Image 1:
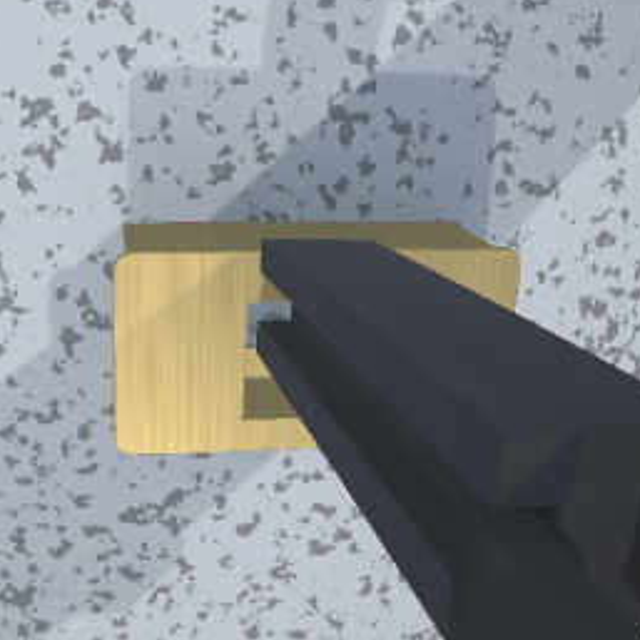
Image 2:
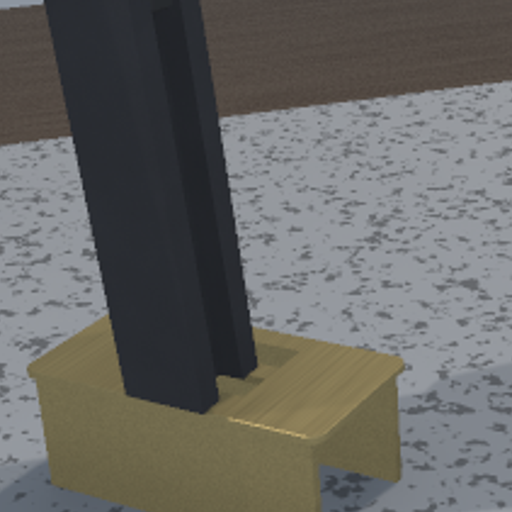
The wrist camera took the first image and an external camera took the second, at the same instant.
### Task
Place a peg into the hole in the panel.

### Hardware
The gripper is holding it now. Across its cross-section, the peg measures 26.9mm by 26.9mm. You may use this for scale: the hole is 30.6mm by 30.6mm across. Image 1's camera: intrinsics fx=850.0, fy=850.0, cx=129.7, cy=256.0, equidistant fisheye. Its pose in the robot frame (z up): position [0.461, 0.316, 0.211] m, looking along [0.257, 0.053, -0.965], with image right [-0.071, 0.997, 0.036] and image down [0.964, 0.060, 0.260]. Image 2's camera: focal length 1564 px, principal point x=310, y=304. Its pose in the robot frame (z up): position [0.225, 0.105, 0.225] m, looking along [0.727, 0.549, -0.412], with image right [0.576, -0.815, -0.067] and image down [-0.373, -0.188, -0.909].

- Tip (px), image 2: x=192, y=381
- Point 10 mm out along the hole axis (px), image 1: x=316, y=377
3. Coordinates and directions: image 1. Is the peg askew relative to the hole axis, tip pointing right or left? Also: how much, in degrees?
1° left
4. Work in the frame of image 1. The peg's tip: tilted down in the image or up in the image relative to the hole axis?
Down
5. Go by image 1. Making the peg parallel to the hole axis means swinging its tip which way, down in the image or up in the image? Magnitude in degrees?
5° up
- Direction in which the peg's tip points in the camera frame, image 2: [0.12, 0.88, 0.47]
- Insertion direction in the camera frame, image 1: [-0.04, -0.26, 0.96]
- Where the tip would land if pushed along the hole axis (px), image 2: x=193, y=388
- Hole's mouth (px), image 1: x=306, y=361
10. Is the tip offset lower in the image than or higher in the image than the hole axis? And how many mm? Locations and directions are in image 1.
17.3 mm higher
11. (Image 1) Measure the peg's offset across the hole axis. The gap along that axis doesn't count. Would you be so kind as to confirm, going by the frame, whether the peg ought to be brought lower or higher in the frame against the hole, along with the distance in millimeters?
Lower, 17.3 mm
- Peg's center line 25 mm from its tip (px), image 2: x=178, y=302
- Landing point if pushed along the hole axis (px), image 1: x=312, y=293
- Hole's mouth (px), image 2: x=228, y=363
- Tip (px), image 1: x=315, y=296
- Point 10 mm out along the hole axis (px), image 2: x=225, y=332
